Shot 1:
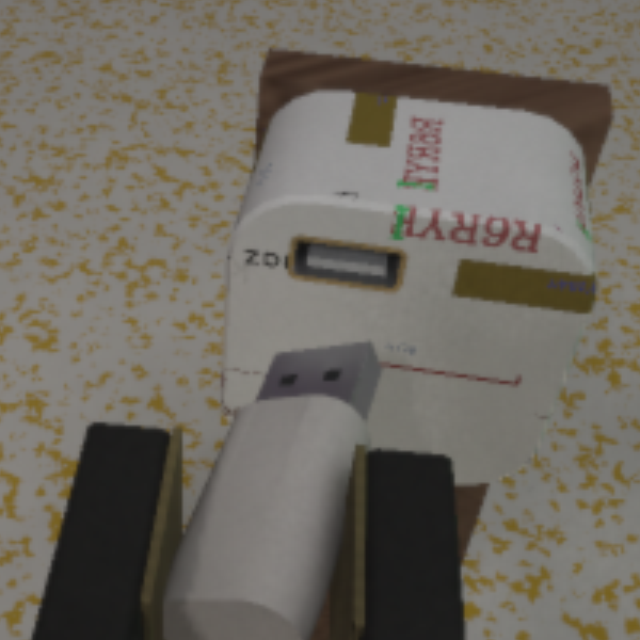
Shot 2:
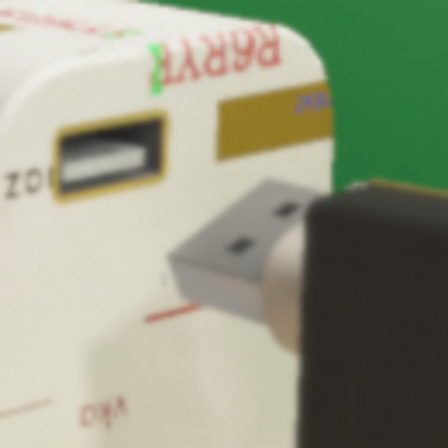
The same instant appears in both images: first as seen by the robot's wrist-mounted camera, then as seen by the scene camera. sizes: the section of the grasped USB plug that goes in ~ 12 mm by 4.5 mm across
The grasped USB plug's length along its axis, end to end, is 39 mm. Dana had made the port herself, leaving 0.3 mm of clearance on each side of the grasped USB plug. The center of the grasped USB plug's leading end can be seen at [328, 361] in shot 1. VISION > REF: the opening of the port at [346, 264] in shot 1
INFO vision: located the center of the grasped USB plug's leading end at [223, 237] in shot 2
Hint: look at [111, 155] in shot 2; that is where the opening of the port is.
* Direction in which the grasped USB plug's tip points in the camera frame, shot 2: [-0.62, -0.21, 0.75]
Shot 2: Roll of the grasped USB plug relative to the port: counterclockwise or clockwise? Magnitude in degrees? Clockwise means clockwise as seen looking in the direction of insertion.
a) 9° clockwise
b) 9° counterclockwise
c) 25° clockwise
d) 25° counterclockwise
d
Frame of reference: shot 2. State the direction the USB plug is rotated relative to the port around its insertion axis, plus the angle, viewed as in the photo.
counterclockwise, 25°
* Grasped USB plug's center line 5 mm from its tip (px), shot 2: [266, 249]
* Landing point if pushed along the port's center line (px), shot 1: [340, 294]
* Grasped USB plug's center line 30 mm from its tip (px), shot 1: [256, 556]
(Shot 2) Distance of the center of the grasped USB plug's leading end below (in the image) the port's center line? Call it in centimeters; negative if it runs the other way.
+0.4
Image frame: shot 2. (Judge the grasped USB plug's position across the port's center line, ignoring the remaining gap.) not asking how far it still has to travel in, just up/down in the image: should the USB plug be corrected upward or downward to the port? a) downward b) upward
b
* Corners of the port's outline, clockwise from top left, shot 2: [58, 135], [164, 115], [162, 175], [57, 197]
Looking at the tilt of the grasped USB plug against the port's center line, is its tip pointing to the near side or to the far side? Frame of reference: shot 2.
Far side
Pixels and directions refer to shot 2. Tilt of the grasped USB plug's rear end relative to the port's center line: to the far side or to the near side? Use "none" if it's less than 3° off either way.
Near side
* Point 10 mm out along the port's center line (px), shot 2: [202, 175]
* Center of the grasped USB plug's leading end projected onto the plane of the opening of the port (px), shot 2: [108, 210]
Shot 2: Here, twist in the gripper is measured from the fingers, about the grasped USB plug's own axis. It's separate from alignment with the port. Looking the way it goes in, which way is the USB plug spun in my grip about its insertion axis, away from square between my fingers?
Counterclockwise
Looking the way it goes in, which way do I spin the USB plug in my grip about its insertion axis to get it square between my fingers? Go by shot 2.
Clockwise
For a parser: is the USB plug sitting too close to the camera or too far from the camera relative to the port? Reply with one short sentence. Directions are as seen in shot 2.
It is too far from the camera.
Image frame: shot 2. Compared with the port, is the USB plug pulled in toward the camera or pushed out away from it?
Pushed out
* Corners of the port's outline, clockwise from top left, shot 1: [296, 239], [402, 253], [395, 288], [292, 274]
